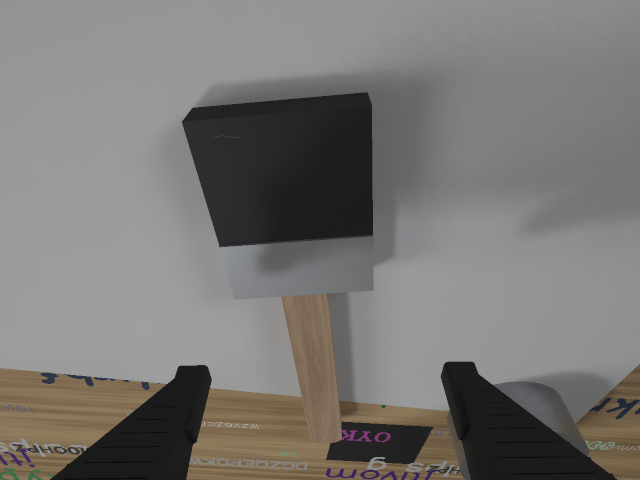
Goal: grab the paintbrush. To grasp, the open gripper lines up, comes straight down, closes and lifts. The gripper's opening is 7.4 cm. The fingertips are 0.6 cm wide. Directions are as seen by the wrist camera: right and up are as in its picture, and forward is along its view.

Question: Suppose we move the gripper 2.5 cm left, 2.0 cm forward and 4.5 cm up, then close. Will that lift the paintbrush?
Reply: No

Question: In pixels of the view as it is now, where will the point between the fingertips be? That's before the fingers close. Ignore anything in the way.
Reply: (257, 232)
